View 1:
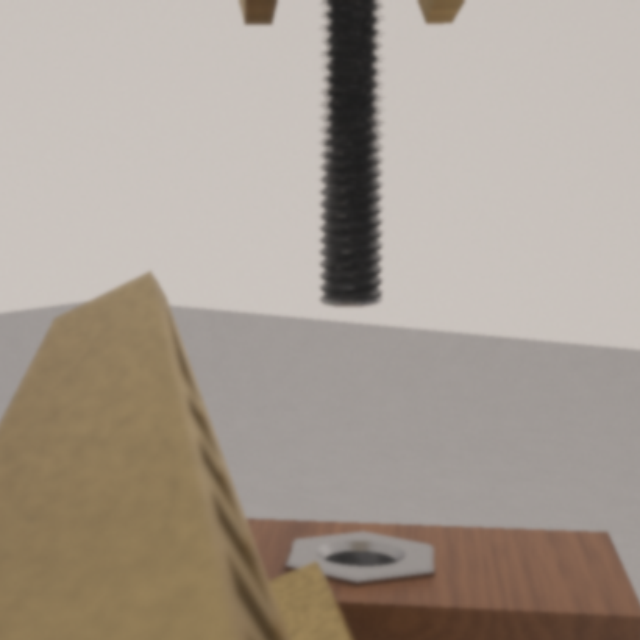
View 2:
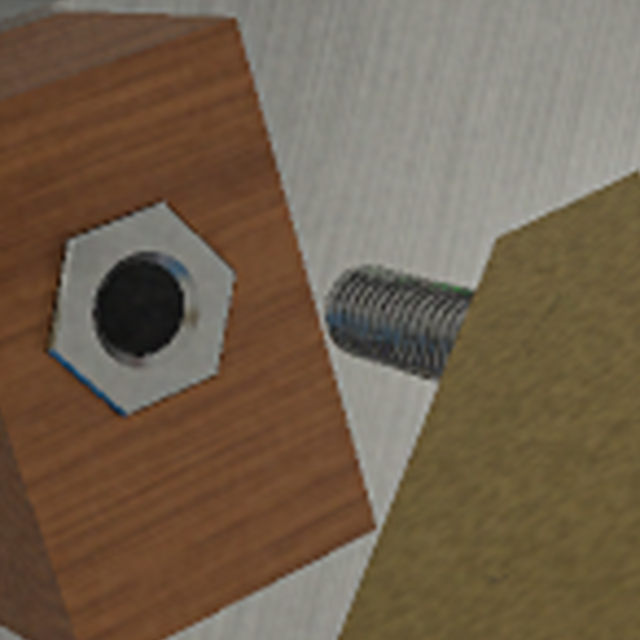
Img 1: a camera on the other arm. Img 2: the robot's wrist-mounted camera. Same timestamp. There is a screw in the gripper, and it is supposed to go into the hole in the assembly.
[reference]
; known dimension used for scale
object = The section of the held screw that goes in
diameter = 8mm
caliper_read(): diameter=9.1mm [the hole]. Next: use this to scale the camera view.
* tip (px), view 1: [350, 301]
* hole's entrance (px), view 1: [360, 553]
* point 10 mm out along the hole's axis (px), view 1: [362, 475]
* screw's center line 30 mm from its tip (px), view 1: [352, 50]
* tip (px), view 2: [363, 310]
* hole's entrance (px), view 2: [147, 310]
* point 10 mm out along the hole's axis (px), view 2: [197, 324]
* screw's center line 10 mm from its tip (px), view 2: [423, 327]
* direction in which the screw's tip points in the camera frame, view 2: [-0.55, -0.15, 0.82]
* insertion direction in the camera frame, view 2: [-0.60, -0.14, 0.79]
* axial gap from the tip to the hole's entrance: 30.9 mm
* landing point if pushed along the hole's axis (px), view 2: [188, 269]
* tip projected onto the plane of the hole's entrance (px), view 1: [346, 540]

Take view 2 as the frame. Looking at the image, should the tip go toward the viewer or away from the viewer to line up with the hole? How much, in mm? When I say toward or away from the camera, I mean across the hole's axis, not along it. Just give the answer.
toward, 3.2 mm

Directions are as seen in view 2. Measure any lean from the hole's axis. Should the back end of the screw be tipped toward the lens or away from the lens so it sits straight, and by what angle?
Away from the lens, 3°

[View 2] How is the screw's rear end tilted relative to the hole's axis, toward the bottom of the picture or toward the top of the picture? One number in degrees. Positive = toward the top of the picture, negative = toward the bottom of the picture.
-1
